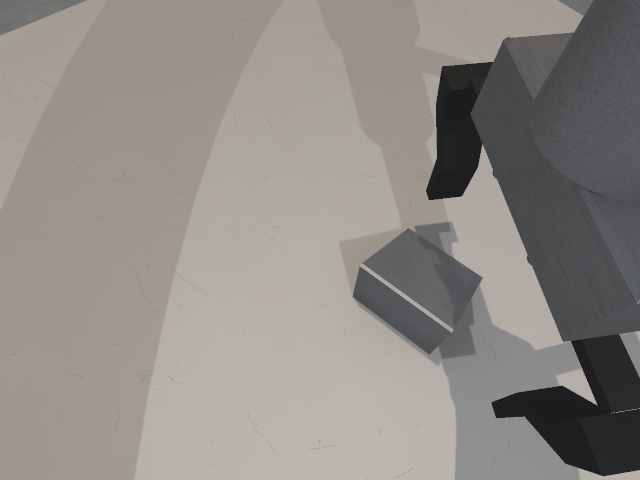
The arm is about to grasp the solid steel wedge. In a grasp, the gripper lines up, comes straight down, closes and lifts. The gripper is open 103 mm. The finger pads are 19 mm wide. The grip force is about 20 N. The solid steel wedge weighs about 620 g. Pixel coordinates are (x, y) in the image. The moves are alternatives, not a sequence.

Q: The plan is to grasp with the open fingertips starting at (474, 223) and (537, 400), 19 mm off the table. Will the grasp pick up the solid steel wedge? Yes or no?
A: No

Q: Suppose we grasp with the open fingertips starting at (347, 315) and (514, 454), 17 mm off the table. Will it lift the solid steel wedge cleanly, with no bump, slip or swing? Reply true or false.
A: false
